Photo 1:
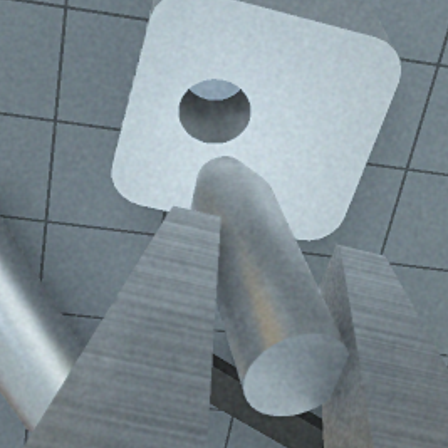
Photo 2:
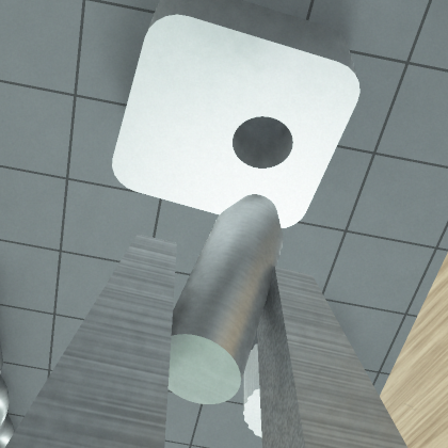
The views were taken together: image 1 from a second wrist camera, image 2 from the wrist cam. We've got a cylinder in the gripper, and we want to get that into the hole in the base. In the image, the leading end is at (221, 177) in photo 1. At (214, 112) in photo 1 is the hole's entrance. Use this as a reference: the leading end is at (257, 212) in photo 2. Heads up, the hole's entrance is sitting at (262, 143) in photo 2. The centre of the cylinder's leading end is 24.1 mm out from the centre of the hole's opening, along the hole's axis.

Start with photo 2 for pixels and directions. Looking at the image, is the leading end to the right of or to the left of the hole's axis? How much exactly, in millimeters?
Left, 1.2 mm
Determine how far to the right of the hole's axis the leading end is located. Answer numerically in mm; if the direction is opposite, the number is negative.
-1.2
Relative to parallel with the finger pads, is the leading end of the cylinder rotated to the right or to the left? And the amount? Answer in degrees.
Right, 15°
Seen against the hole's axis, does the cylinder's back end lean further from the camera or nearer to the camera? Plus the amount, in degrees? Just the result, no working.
Nearer, 4°
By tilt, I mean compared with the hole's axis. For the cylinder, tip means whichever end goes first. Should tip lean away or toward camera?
toward
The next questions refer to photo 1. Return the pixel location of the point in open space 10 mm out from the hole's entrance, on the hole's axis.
(214, 138)
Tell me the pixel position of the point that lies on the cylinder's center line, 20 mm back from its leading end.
(253, 260)
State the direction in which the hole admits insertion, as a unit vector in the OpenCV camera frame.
[-0.05, -0.42, 0.91]
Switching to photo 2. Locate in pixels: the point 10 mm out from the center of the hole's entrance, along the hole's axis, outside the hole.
(262, 167)
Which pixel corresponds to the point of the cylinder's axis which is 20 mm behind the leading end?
(231, 277)
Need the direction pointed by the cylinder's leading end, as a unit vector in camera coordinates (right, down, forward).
[0.27, -0.43, 0.86]
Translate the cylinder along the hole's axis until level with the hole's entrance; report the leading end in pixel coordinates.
(257, 146)
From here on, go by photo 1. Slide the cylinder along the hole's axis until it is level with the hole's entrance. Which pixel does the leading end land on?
(220, 107)
